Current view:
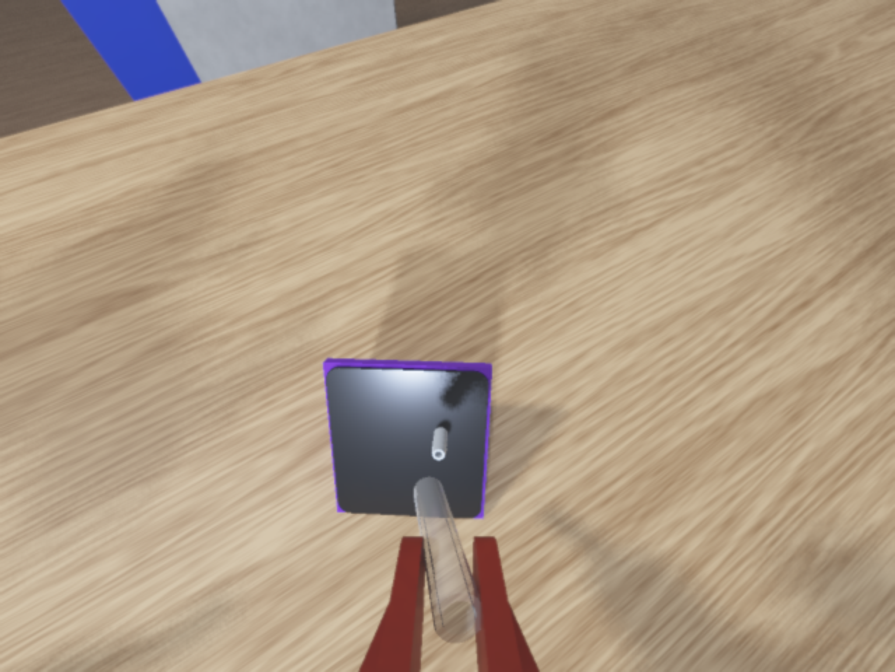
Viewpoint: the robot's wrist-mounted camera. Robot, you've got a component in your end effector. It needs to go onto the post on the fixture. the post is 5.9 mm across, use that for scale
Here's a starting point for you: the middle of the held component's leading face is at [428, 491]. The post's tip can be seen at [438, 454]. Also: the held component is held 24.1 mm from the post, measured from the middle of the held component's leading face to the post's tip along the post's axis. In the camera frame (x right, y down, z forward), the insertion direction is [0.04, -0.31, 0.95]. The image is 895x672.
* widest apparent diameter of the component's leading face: 30 px
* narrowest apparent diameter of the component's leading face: 28 px
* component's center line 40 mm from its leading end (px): [450, 581]
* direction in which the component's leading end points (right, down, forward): [-0.17, -0.04, 0.99]
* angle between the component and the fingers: 17.9°
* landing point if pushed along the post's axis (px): [434, 446]
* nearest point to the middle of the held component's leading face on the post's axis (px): [433, 500]
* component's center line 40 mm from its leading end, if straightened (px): [410, 627]
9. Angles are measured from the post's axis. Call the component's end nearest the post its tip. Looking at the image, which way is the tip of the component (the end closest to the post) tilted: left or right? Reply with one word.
left
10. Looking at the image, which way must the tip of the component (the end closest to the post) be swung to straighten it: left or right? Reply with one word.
right
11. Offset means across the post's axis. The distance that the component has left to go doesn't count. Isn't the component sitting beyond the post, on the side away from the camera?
No
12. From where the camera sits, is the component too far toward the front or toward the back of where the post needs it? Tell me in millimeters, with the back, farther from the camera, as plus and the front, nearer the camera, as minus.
-4 mm
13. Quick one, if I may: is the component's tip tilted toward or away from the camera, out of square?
Away
